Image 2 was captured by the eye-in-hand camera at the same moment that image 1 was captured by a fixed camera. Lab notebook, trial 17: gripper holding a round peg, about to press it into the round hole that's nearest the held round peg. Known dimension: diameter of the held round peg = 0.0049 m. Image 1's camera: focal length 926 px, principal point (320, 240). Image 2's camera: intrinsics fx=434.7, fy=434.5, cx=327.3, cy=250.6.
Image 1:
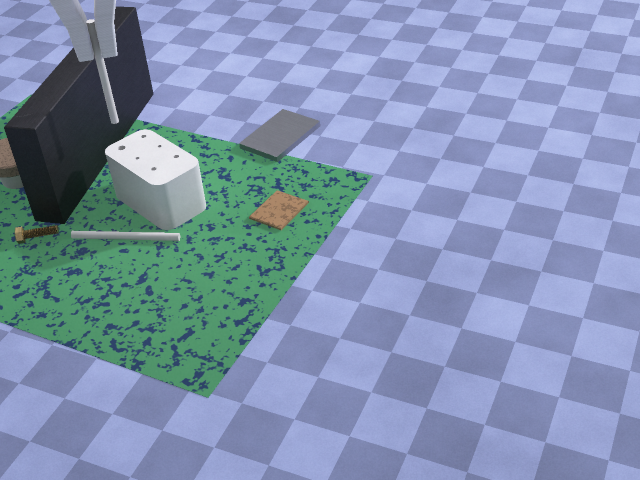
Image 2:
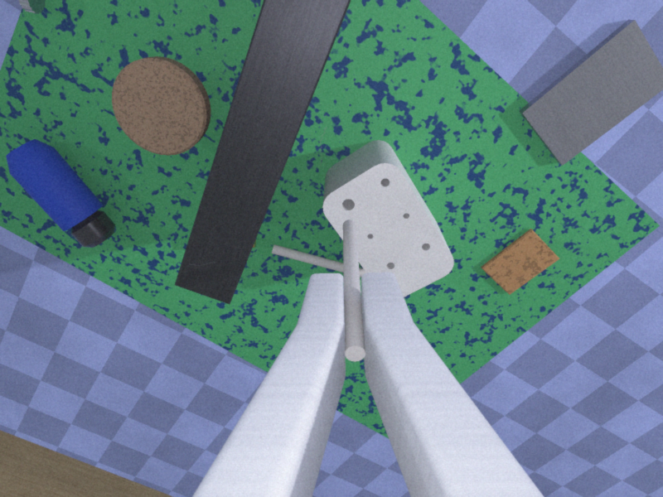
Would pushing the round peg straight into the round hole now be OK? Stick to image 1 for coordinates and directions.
Yes. It's lined up and straight, so guide it straight in.
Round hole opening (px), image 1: (121, 147)
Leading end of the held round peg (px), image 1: (114, 121)
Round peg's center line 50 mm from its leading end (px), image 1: (97, 52)
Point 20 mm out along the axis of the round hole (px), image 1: (115, 122)
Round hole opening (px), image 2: (348, 204)
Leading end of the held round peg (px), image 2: (349, 225)
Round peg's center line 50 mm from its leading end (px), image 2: (352, 302)
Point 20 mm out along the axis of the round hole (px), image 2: (349, 225)
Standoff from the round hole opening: 20.4 mm
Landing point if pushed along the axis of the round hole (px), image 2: (348, 204)
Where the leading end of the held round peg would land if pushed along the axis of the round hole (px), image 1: (121, 147)
